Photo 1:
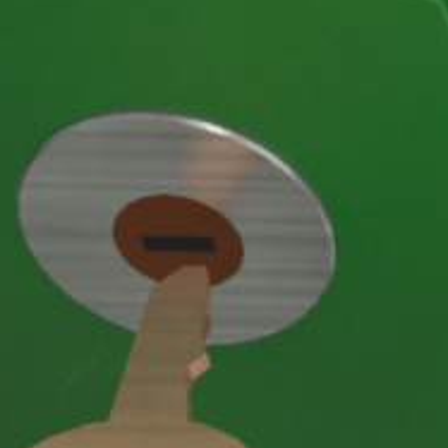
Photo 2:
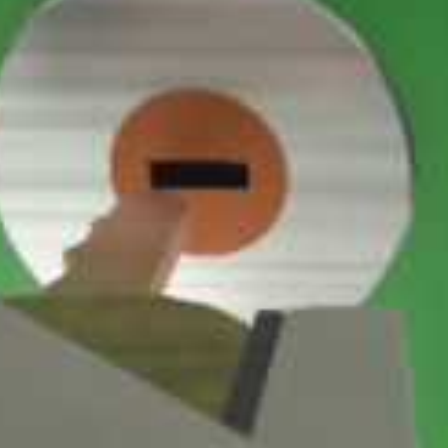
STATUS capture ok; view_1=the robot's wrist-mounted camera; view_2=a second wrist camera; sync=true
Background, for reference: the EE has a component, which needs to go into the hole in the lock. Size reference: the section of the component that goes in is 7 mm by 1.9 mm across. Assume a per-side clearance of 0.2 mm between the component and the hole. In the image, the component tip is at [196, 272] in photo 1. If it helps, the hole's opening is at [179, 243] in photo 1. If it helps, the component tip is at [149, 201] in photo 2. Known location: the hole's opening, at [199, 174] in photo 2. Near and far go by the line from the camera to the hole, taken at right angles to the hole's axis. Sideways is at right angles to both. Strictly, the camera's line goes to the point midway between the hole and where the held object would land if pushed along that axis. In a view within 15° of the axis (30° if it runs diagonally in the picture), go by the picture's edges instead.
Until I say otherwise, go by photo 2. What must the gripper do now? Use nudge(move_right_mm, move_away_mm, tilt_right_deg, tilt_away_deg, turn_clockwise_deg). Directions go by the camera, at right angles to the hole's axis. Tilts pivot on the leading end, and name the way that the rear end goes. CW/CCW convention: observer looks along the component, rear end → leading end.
nudge(2.2, -1.8, 0, 0, 1)
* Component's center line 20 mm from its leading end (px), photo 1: [149, 435]
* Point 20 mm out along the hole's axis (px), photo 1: [131, 397]
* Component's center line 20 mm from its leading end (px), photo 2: [83, 319]
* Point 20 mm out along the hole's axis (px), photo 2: [145, 282]
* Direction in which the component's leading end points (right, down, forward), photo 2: [-0.02, -0.48, 0.88]
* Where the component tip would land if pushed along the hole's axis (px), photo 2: [161, 179]
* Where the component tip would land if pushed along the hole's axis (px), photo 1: [205, 241]
